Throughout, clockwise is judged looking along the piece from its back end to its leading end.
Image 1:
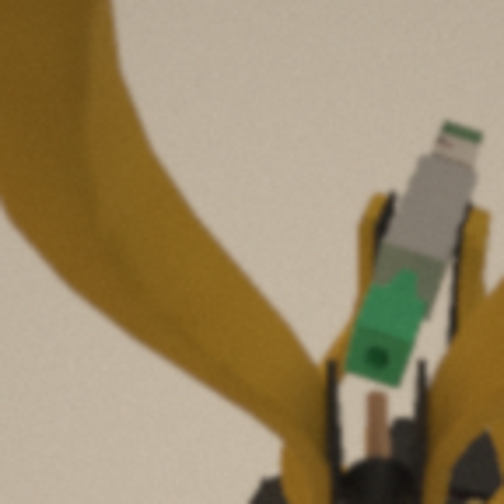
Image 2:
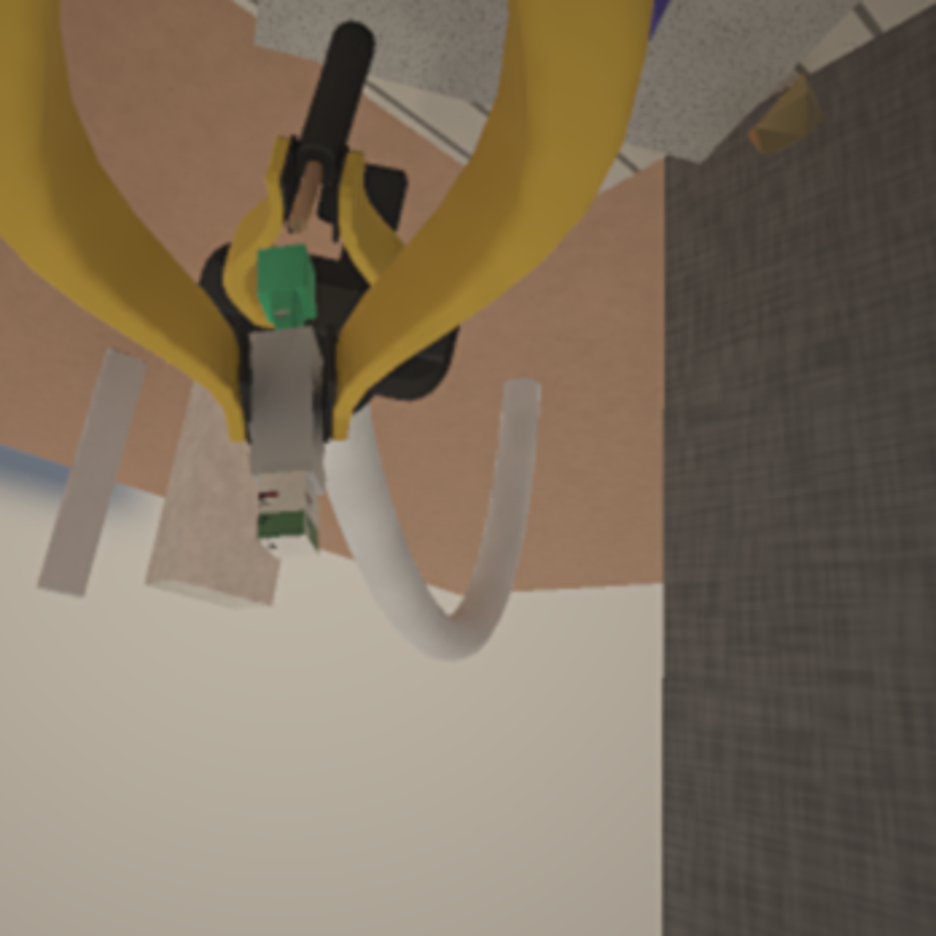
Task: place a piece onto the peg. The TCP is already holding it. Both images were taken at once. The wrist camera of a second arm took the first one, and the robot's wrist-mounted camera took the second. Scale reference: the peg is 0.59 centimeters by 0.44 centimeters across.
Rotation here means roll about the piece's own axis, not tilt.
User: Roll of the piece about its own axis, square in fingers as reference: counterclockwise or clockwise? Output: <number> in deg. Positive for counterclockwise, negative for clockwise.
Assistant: 11
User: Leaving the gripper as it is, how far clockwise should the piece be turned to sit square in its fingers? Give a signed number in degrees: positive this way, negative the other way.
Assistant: 11
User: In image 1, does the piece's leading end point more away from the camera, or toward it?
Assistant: toward
